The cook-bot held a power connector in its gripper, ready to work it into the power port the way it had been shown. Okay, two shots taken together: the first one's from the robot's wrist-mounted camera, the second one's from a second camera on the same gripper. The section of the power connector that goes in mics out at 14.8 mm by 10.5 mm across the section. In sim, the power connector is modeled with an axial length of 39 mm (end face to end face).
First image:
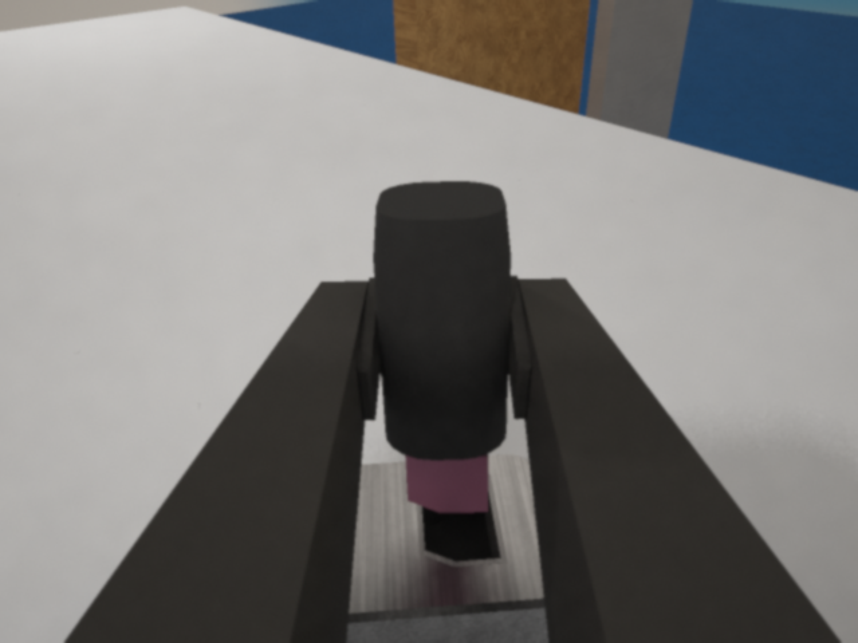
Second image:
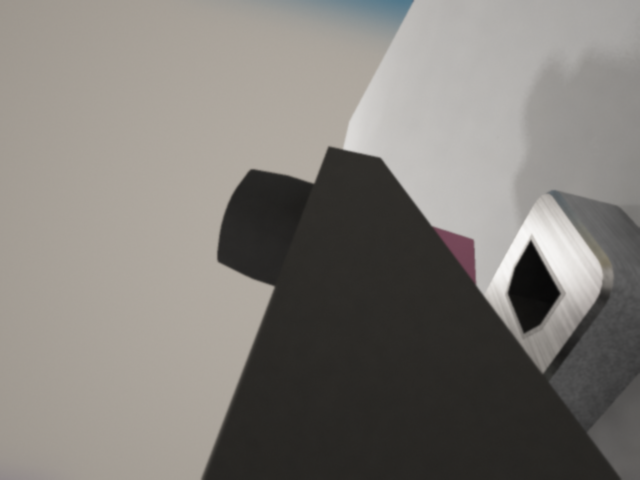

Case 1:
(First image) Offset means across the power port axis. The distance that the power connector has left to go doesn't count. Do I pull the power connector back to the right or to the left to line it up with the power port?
right

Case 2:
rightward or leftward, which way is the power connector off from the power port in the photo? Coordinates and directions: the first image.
leftward

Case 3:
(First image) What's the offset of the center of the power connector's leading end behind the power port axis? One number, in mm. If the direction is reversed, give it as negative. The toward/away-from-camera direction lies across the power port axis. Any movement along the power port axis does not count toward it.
-2.0

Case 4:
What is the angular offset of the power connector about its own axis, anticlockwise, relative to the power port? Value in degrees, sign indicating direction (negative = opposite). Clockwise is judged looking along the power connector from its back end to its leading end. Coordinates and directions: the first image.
-5

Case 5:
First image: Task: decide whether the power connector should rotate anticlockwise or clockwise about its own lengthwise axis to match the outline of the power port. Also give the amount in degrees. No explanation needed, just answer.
anticlockwise, 5 deg

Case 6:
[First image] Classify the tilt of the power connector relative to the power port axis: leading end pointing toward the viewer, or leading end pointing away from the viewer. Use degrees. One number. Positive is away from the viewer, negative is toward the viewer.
-9

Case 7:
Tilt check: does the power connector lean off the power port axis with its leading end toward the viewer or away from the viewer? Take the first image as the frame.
toward

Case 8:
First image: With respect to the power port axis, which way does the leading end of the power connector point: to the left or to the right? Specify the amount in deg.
0 deg

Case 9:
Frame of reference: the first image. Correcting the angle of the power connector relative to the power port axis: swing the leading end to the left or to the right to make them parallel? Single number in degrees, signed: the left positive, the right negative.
0
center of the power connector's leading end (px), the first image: (446, 476)
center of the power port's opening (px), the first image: (457, 518)
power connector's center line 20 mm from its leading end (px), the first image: (444, 350)
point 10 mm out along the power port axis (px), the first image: (457, 472)
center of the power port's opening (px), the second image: (529, 289)
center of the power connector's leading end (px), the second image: (463, 289)
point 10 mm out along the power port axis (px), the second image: (473, 276)
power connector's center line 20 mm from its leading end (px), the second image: (347, 251)
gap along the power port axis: 11.4 mm
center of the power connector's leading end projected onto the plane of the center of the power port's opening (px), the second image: (528, 304)
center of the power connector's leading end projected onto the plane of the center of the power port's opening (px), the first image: (447, 529)
